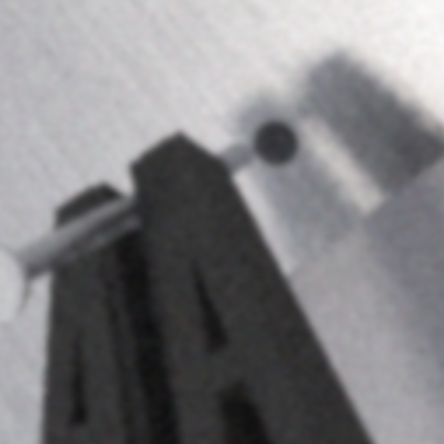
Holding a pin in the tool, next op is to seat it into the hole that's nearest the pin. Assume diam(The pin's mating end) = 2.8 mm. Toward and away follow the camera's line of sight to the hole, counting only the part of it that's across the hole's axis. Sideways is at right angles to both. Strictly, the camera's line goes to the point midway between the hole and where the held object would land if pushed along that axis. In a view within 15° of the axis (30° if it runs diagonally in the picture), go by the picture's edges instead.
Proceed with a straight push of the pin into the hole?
Yes. It's lined up and straight, so guide it straight in.
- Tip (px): [254, 148]
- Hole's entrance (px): [275, 143]
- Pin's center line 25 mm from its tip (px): [165, 193]
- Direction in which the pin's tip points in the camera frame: [0.51, -0.19, 0.84]
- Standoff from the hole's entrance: 6.4 mm
